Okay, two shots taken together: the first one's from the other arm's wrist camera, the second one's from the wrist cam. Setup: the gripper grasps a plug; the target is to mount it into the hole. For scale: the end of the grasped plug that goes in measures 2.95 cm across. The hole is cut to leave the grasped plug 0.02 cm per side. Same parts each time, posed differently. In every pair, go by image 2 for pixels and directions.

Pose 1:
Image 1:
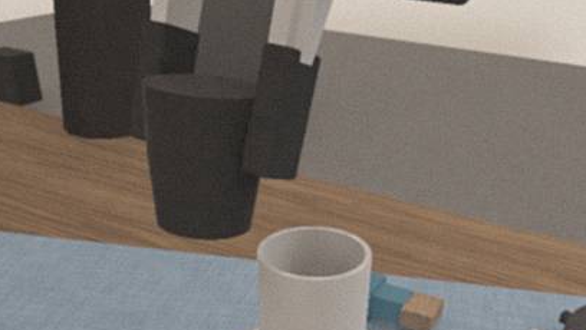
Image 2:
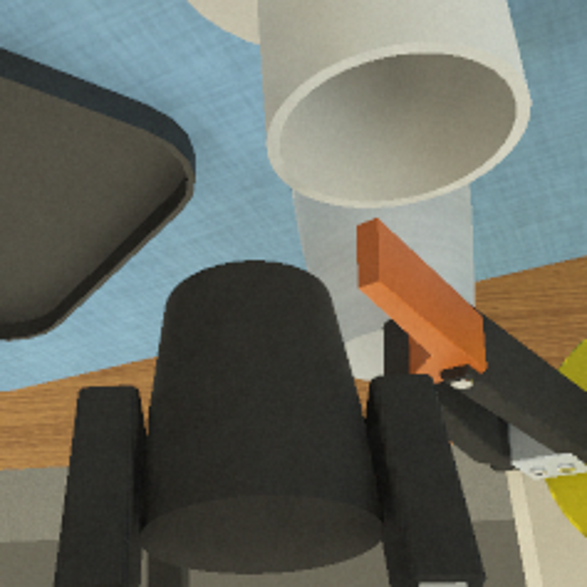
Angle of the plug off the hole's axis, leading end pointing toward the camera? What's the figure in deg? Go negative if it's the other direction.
-7
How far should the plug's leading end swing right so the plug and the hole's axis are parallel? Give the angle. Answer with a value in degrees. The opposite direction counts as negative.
+1
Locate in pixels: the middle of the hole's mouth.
(394, 136)

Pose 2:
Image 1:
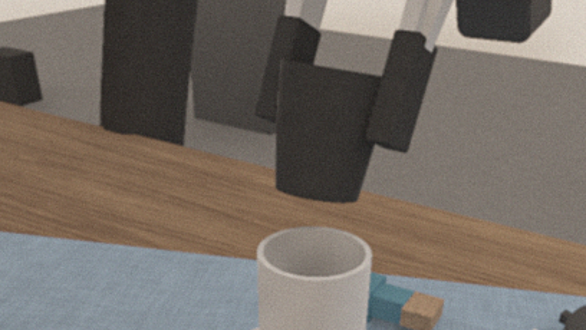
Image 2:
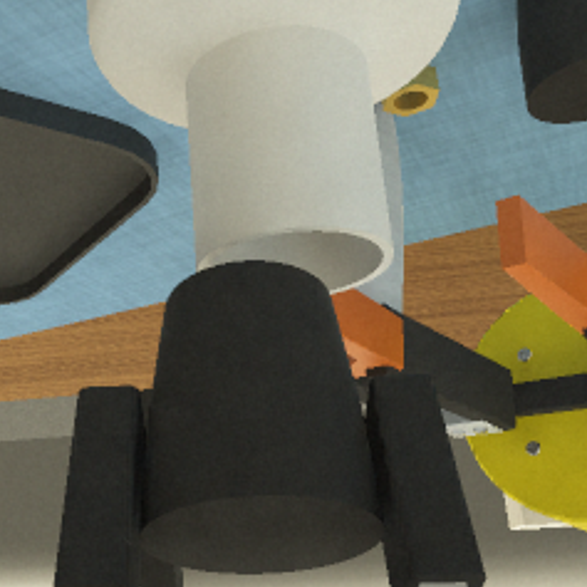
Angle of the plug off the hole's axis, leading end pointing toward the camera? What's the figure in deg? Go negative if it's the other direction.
-15
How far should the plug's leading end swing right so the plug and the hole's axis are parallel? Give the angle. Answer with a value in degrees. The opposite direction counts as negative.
0
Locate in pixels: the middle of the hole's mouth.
(293, 267)

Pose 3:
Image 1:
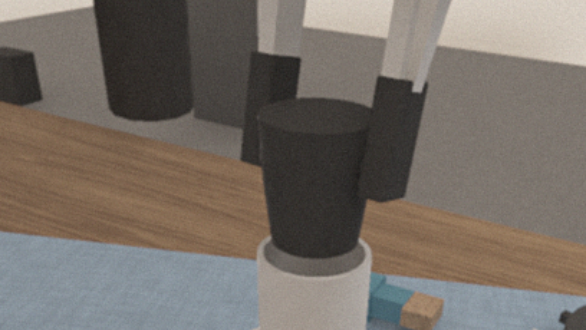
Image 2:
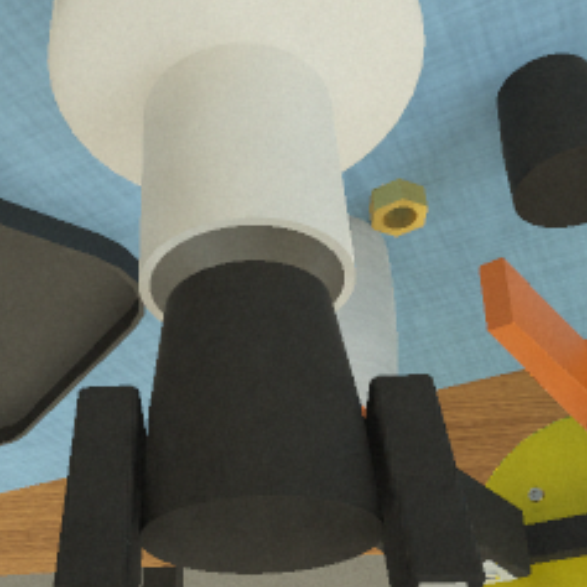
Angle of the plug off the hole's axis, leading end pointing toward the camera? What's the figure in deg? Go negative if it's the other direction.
0
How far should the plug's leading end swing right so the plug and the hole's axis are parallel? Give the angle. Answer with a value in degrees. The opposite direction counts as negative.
0
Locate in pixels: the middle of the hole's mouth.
(246, 287)
